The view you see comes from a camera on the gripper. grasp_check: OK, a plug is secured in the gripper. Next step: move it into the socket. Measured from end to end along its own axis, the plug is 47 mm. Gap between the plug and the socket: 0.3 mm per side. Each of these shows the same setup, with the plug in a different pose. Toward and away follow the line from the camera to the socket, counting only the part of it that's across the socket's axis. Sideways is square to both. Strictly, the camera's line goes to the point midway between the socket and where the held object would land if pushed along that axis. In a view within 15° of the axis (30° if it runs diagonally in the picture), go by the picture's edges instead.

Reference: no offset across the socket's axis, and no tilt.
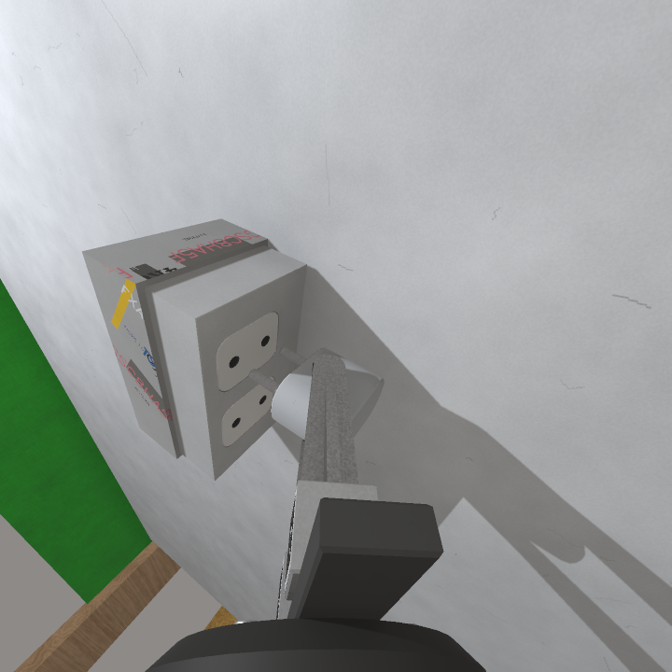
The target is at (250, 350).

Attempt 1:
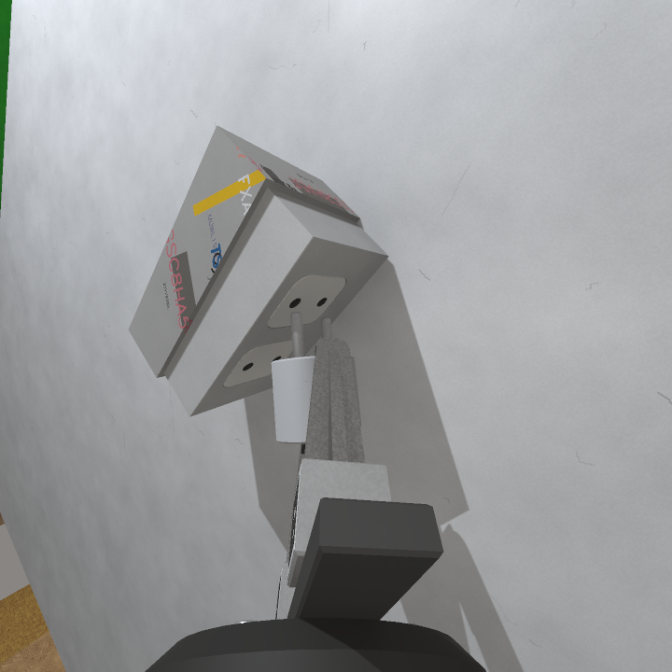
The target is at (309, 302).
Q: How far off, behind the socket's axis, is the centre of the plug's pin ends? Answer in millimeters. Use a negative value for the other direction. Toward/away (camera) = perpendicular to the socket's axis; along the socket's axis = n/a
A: -4
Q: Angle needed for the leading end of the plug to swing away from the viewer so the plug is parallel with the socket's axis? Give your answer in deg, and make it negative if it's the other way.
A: +8
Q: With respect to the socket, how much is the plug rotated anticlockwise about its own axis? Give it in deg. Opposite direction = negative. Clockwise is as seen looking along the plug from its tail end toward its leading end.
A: -2

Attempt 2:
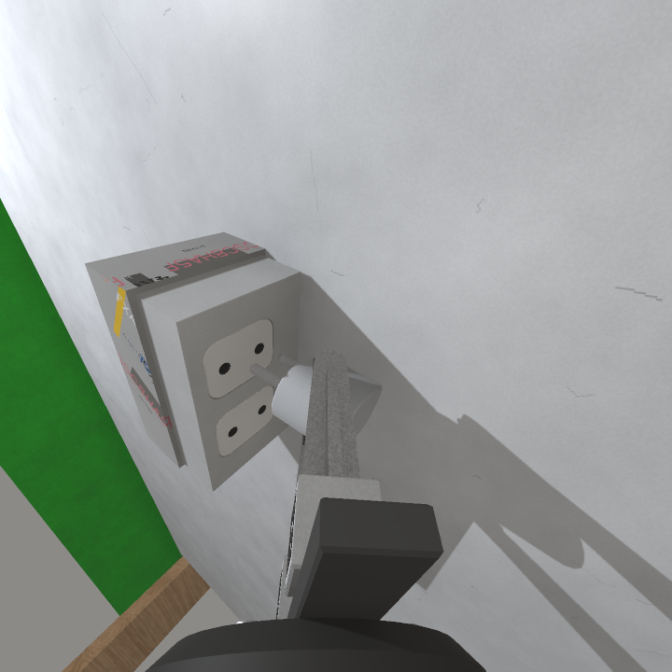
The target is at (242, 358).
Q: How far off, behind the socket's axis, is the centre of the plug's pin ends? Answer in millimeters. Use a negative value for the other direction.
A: +1
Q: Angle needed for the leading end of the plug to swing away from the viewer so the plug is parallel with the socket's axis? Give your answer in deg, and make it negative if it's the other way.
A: +7
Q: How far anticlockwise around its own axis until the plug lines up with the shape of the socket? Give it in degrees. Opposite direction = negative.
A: +20

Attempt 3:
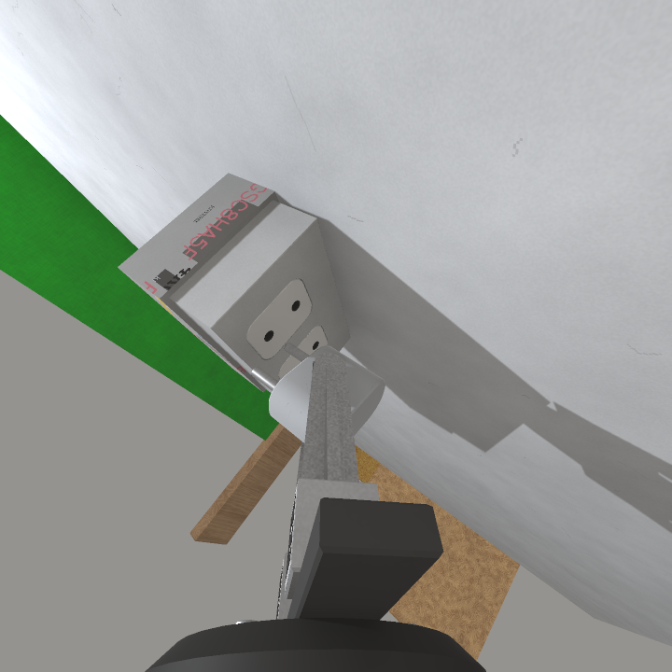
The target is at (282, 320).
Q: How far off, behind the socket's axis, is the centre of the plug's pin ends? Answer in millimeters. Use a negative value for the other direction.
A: -3
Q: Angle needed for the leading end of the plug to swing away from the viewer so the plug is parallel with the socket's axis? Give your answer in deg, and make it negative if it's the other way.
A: 0
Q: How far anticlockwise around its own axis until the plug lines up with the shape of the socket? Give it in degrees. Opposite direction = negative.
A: +22

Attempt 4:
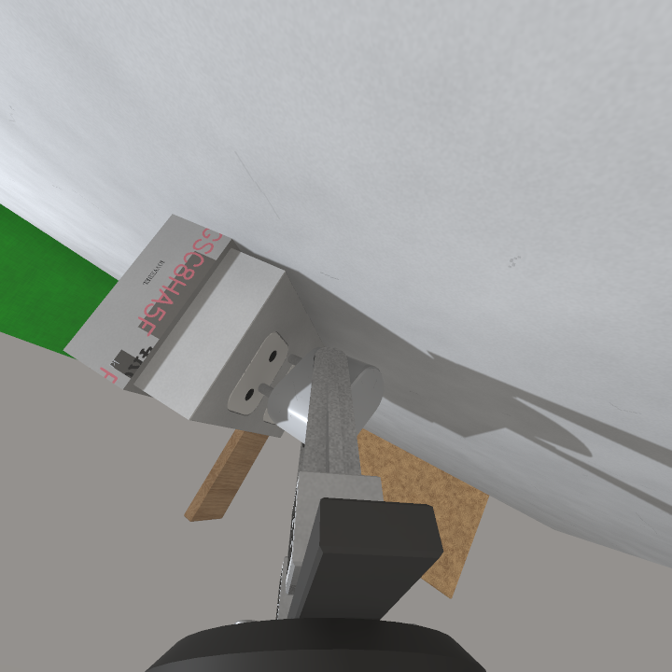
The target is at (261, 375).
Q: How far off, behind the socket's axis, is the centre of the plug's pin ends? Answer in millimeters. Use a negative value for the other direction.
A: +7
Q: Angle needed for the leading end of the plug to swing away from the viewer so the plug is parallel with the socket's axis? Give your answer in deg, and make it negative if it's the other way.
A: -25
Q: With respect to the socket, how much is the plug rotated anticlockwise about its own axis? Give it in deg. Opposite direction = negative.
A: -18

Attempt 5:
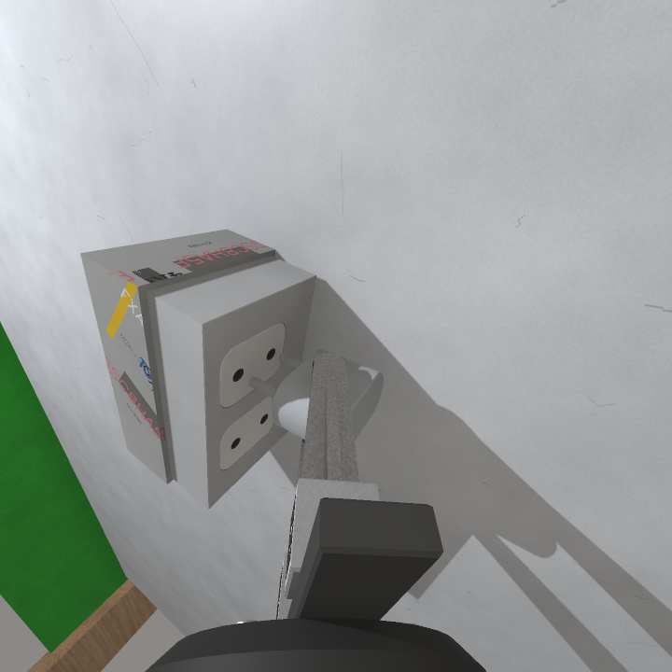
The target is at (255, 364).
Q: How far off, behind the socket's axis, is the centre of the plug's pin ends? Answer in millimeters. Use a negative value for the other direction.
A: +9
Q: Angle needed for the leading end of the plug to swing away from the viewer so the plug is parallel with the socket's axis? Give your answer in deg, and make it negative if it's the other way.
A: -5
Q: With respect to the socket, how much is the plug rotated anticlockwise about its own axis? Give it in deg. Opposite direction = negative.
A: +6

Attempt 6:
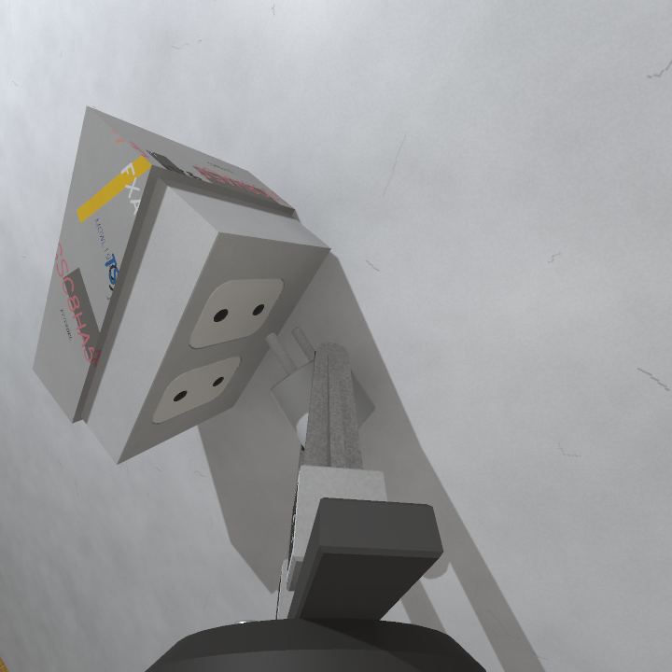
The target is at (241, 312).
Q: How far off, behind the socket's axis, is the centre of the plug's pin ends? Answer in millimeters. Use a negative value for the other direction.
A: +17
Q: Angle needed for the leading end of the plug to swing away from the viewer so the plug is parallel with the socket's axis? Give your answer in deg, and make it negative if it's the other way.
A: +8
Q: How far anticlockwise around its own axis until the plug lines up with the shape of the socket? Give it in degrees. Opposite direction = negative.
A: +4
